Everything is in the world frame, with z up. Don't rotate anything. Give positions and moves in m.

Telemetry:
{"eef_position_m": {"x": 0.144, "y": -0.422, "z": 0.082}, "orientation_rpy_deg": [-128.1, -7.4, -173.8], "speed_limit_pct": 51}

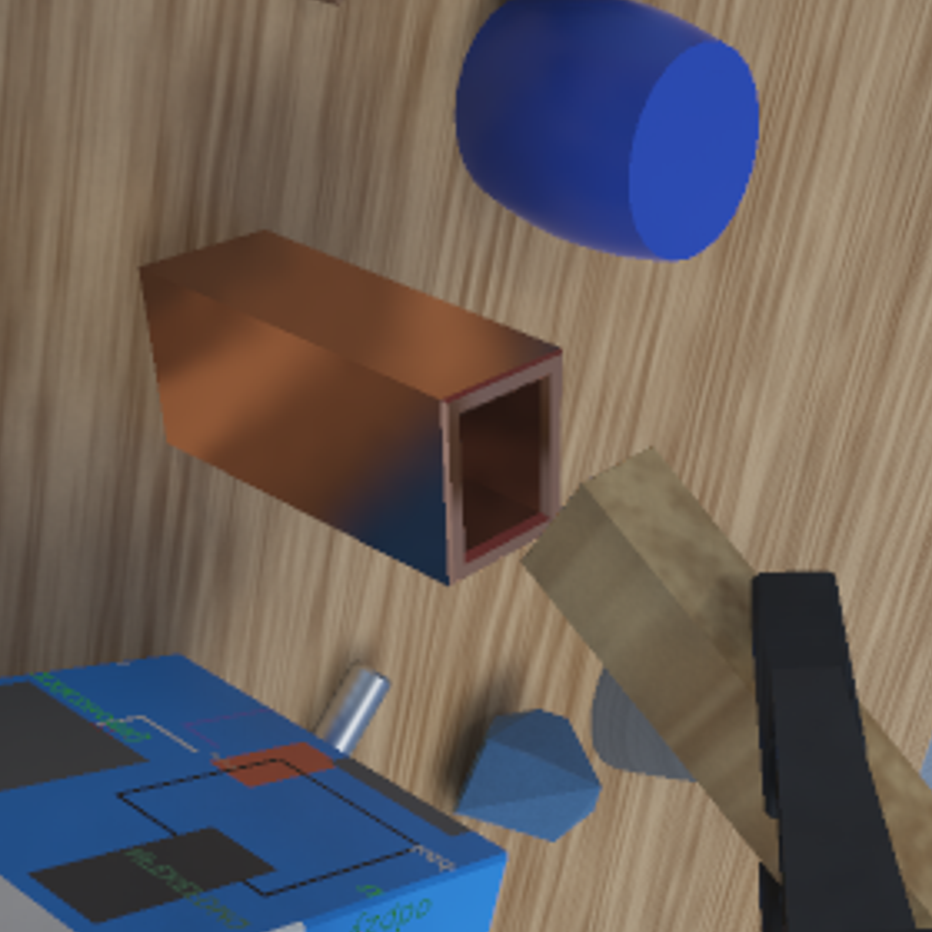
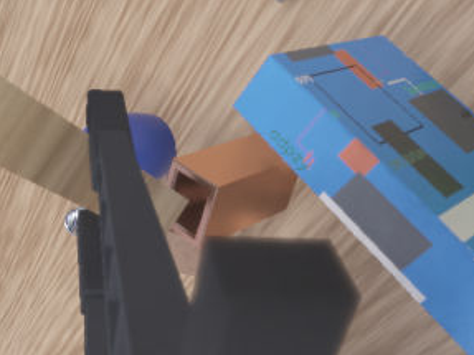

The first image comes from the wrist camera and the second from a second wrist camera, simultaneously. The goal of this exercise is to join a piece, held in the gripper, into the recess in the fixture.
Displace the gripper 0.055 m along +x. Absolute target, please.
{"x": 0.199, "y": -0.422, "z": 0.082}
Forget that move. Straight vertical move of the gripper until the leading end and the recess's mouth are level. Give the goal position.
{"x": 0.144, "y": -0.422, "z": 0.072}
